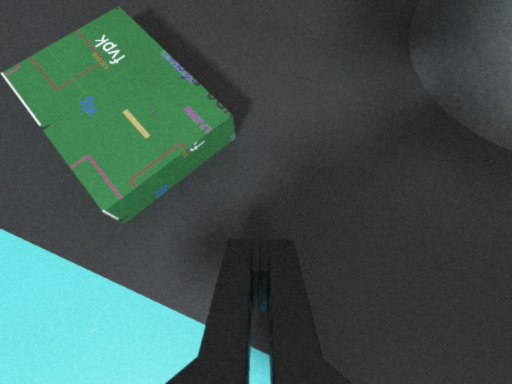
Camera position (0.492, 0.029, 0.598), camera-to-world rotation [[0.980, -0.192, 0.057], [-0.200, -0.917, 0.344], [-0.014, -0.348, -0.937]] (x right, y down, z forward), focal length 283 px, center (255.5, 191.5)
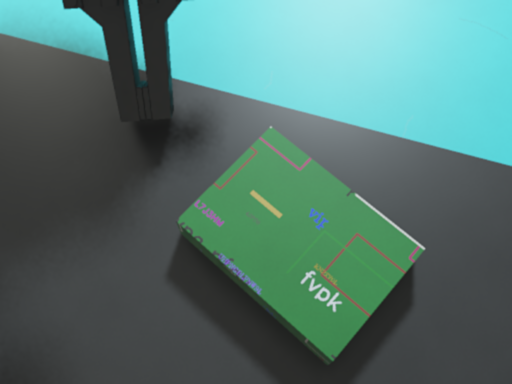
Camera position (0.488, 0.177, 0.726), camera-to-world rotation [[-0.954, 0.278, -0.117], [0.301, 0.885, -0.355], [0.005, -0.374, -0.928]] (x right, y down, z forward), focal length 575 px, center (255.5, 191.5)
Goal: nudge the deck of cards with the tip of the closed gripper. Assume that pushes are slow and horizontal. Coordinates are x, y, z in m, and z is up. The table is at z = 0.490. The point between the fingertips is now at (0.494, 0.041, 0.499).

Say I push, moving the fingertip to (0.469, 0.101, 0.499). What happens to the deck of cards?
It slides, and turns counterclockwise by about 5° (seen from above).
